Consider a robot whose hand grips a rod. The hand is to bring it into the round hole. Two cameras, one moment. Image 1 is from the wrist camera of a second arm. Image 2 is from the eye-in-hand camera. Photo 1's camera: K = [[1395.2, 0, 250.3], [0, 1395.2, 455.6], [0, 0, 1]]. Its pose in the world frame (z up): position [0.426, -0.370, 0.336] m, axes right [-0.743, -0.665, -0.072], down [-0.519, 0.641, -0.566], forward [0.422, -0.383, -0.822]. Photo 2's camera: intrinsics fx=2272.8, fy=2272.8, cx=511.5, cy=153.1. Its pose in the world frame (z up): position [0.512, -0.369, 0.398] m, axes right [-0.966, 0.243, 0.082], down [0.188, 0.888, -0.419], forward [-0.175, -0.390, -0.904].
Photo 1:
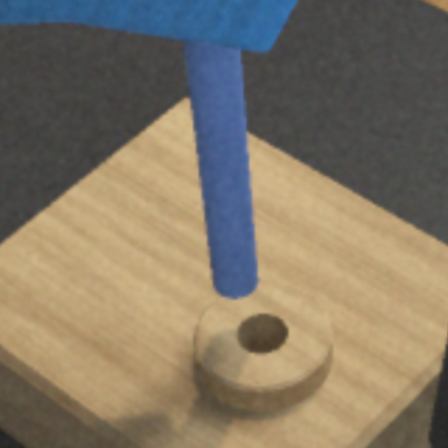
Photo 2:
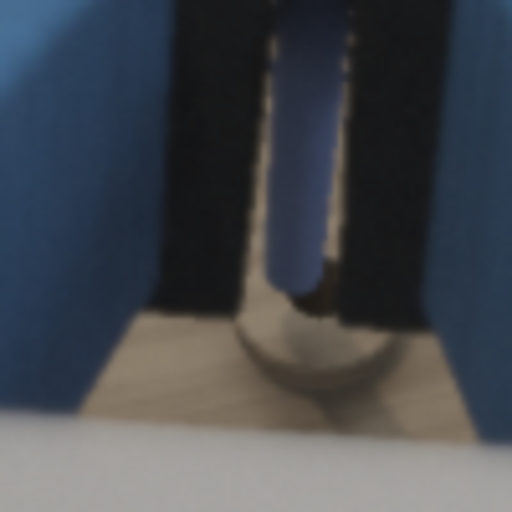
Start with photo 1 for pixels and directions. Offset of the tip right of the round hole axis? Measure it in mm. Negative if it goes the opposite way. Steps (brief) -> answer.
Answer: Tip at (235, 284), round hole at (262, 333)
Gap along the axis ≈ 7.0 mm
Pushed straight in, it lands at (240, 327)
Its miss has a component of 20.5 px left
Scale that way ≈ 9.13 px/mm
Offset = 20.5 / 9.13 = 2.2 mm
=> -2.2
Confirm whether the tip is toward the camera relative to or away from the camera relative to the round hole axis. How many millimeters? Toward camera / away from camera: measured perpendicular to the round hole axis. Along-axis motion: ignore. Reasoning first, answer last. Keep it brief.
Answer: Photo 1: tip at (235, 284), round hole at (262, 333)
Photo 2: tip at (292, 270), round hole at (319, 287)
Let g be the gap along the axis, d the offset away from photo 1's camera, and s the offset to the right in photo 1
s ≈ -2.2 mm
In photo 1 it looks 5.4 mm out along the axis: 0.64 g + 0.77 d + 0.01 s = 5.4
In photo 2 it looks -2.2 mm across the axis (right is positive): -0.86 d + 0.5 s = -2.2
Solving: g = 6.9 mm, d = 1.3 mm
=> 1.3 mm away
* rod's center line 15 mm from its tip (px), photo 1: (225, 184)
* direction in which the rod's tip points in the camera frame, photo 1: [0.06, 0.54, 0.84]
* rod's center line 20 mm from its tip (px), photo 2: (300, 169)
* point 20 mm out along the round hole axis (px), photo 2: (321, 190)
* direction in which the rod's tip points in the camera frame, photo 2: [-0.12, 0.41, 0.90]
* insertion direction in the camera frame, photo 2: [-0.08, 0.42, 0.90]
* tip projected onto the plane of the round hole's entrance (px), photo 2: (293, 301)
